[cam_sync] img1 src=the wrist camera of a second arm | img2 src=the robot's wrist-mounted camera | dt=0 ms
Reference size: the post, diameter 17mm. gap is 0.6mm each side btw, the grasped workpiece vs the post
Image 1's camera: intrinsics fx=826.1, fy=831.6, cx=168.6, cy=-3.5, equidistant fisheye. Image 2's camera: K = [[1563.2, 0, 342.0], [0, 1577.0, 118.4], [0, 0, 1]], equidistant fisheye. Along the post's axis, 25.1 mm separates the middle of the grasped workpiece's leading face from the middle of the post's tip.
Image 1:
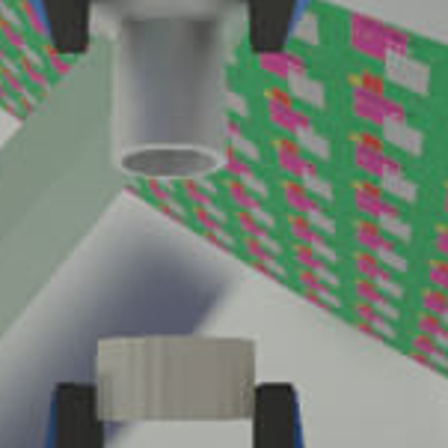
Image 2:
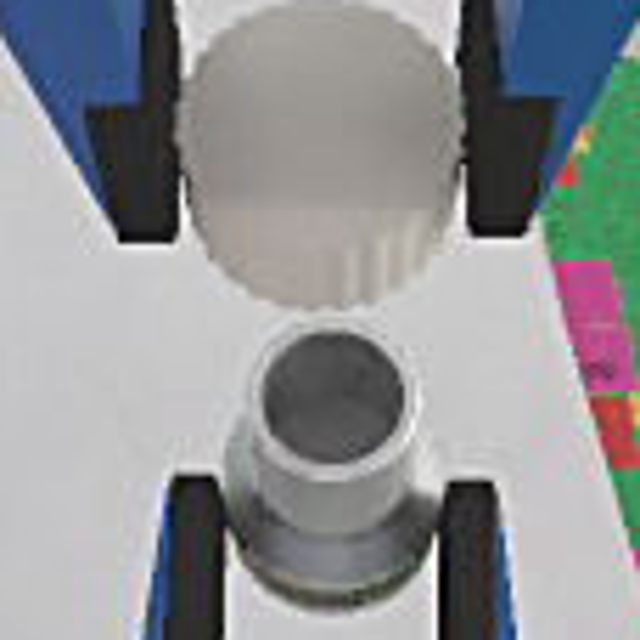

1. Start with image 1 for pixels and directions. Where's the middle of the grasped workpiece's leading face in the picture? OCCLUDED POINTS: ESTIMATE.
[176, 342]

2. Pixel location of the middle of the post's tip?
[169, 163]

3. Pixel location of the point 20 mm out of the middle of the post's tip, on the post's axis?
[169, 301]

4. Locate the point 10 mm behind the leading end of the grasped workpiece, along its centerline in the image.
[176, 409]

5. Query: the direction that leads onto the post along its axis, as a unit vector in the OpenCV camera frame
[0.00, -0.88, 0.47]

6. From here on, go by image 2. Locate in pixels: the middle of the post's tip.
[332, 396]

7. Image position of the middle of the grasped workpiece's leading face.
[321, 188]

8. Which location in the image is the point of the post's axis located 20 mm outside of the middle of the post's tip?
[331, 313]

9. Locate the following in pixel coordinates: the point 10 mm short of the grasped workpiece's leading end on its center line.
[320, 128]

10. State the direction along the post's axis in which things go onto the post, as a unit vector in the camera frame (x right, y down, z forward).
[0.00, 0.51, 0.86]

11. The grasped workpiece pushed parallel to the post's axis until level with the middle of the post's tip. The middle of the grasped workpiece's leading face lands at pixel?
[324, 308]

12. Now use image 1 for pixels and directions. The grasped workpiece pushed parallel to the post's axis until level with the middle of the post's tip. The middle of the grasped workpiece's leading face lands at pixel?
[175, 180]

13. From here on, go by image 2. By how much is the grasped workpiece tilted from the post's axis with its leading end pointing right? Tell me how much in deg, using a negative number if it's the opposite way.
0

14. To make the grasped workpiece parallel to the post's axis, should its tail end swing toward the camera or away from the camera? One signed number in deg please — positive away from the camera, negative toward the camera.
0

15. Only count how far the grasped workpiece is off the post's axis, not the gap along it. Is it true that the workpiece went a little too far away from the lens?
Yes

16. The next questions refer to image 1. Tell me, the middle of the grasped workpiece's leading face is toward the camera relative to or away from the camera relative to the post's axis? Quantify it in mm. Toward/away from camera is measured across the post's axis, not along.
away, 9.3 mm
